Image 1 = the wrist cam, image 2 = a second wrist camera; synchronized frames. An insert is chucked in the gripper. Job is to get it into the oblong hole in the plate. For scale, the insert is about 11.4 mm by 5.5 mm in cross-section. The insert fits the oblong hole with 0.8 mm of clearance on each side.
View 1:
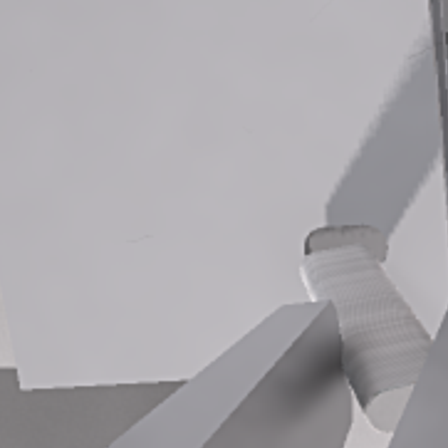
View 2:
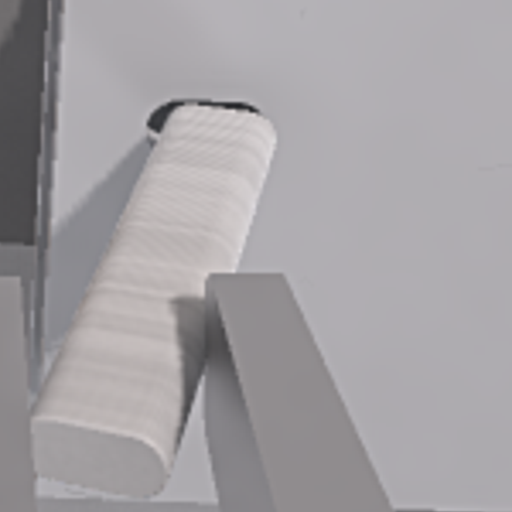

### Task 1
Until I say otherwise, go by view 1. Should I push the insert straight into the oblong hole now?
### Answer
No. Tilt the insert's rear end 19° to the left and 3° toward the top of the picture, pivoting on its tip. Turn it 3° clockwise, as seen from its rear end. Shift the insert 0.1 cm to the right and 0.2 cm toward the top of the picture. Then slide it straight in.
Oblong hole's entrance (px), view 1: (345, 248)
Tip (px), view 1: (337, 264)
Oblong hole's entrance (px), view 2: (206, 130)
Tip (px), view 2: (221, 131)
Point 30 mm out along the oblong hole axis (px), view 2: (254, 308)
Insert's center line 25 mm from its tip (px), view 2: (175, 247)
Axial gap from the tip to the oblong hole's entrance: 0.3 cm
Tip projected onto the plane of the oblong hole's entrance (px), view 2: (216, 115)
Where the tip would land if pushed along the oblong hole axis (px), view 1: (341, 260)
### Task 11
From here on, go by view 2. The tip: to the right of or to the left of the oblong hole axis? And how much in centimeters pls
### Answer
0.1 cm right
